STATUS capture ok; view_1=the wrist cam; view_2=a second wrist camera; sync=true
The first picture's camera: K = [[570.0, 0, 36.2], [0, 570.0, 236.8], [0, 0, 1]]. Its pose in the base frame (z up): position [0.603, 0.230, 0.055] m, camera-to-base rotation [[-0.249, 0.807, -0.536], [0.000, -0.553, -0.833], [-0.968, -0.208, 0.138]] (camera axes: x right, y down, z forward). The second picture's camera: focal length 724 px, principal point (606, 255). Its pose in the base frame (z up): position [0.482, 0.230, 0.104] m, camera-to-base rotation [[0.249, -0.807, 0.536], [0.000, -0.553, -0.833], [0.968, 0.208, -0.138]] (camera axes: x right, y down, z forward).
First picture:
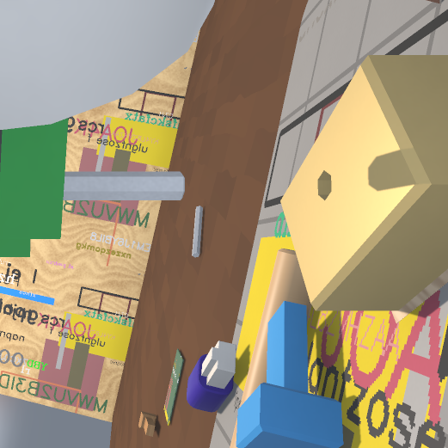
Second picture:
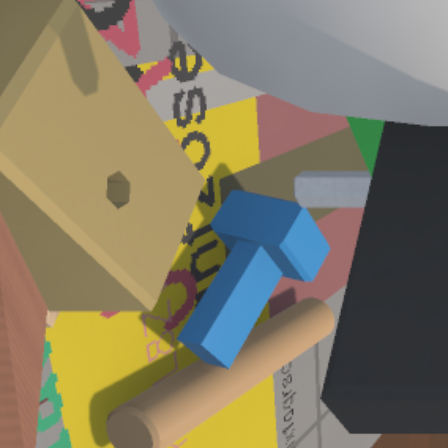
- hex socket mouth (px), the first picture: (324, 185)
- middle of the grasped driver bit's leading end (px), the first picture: (182, 185)
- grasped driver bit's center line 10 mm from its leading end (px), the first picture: (126, 185)
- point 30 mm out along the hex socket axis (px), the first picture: (157, 185)
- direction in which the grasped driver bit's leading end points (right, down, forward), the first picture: [1.00, 0.00, 0.00]
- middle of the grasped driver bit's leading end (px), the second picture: (299, 189)
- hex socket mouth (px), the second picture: (118, 189)
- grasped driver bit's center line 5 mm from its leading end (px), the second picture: (335, 189)
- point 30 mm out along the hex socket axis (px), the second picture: (330, 189)
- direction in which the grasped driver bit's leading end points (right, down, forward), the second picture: [-1.00, 0.00, 0.00]
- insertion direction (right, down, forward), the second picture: [-1.00, 0.00, 0.00]
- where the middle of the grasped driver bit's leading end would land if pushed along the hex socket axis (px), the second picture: (118, 189)
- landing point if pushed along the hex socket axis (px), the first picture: (324, 185)
